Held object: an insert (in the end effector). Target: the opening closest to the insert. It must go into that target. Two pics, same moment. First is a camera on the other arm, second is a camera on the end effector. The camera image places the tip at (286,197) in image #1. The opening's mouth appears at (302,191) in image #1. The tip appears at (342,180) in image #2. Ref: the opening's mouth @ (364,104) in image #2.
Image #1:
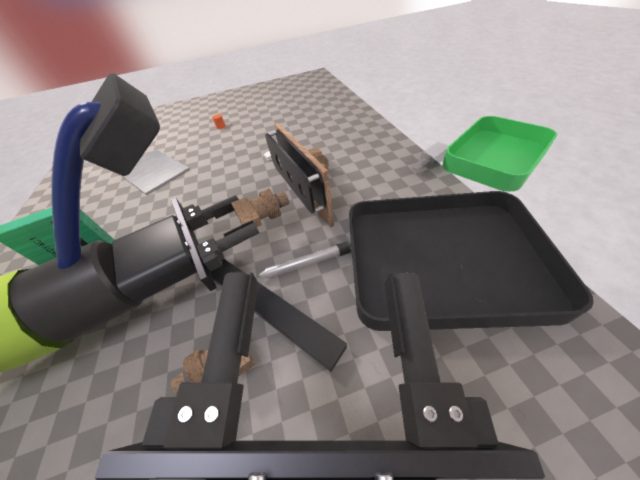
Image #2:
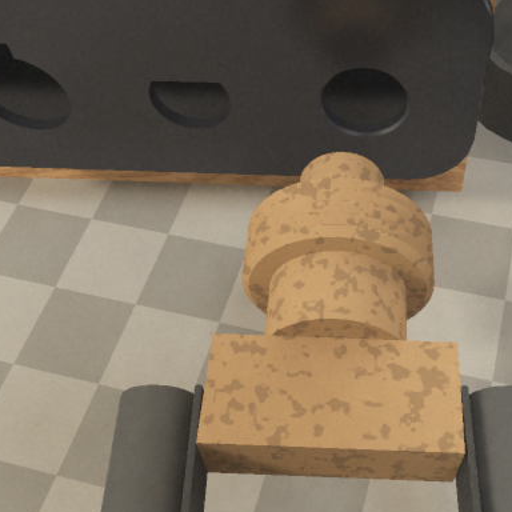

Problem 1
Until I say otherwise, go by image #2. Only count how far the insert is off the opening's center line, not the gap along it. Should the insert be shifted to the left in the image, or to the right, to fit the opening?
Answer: It should be shifted to the right.

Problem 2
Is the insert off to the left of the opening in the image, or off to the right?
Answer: It's off to the left.

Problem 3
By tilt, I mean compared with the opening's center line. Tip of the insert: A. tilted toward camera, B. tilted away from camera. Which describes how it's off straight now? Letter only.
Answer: B

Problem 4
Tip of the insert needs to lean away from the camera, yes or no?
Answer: No

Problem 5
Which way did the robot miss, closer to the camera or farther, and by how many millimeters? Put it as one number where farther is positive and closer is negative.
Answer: +2.0 mm

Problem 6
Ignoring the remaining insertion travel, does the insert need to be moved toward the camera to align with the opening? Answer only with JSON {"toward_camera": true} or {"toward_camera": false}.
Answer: {"toward_camera": true}

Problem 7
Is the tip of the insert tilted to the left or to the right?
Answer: The tip is tilted to the left.
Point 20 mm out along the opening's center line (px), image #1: (285,198)
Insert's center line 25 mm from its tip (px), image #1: (265,206)
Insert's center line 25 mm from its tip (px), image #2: (337,289)
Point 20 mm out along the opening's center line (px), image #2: (358,180)
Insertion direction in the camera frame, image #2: [0.07, -0.85, 0.52]
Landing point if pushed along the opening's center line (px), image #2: (348,110)
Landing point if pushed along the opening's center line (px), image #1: (301,191)
